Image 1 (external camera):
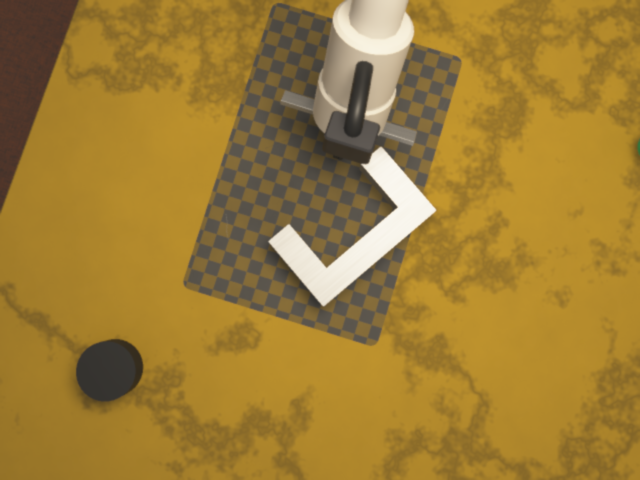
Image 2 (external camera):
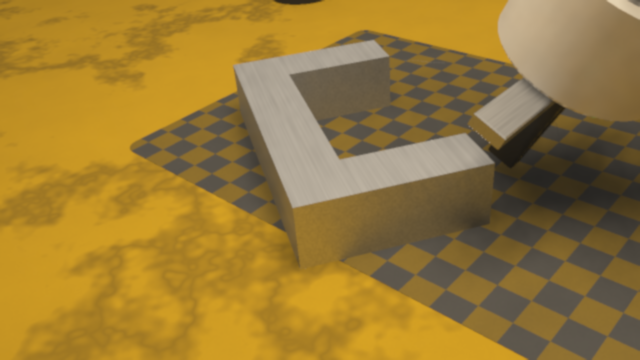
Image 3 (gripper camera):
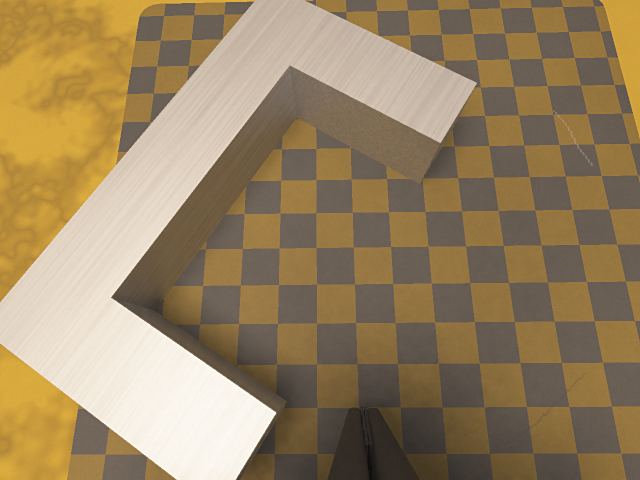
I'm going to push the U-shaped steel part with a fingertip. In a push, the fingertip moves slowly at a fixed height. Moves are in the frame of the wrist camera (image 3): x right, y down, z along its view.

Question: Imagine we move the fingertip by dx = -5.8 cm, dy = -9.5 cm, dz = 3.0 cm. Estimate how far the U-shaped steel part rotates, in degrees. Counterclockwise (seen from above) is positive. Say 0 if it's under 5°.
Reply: 0
